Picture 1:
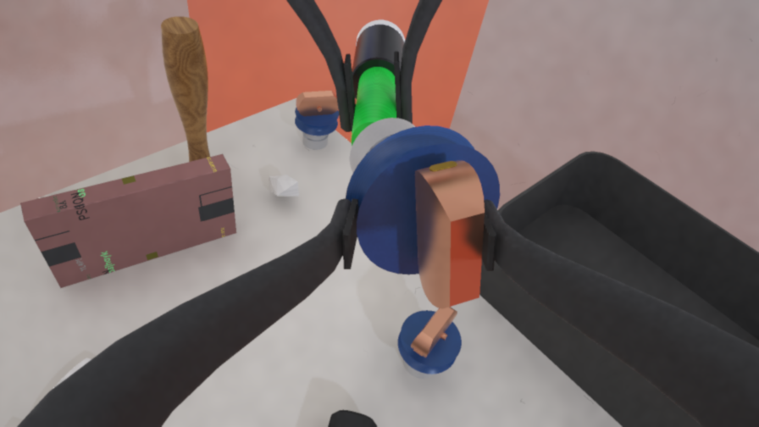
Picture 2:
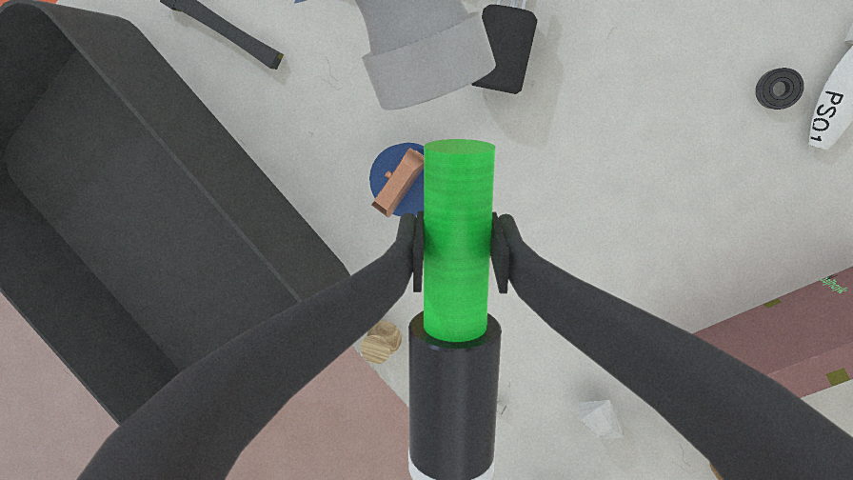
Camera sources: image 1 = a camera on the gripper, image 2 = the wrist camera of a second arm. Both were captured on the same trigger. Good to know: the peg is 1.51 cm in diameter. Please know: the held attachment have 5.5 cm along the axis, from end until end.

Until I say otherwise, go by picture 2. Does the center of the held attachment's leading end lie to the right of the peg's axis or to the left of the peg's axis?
Left
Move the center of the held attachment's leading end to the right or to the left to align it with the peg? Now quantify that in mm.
Right, 4.7 mm
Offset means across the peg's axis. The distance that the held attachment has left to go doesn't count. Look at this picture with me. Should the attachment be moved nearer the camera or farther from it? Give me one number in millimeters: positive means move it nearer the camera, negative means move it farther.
-3.1 mm
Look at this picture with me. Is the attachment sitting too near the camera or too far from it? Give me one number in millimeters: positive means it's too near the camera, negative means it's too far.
+3.1 mm
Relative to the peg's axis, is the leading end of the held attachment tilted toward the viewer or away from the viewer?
Away
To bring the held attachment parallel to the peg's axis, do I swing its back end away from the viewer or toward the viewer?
Away
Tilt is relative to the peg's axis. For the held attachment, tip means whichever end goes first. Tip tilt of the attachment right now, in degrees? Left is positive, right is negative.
-20°
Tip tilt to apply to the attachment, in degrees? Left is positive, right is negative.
+20°
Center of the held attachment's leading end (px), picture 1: [386, 154]
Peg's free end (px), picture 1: [373, 141]
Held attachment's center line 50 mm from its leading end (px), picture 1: [457, 250]
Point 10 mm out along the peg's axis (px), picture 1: [372, 158]
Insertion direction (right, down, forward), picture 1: [0.03, -0.63, 0.77]
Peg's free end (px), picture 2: [459, 146]
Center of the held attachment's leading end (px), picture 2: [438, 86]
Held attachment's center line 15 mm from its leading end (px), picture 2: [411, 10]
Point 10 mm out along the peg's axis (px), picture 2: [461, 98]
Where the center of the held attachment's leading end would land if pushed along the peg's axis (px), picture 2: [437, 149]
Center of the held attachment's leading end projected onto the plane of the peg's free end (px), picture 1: [387, 133]
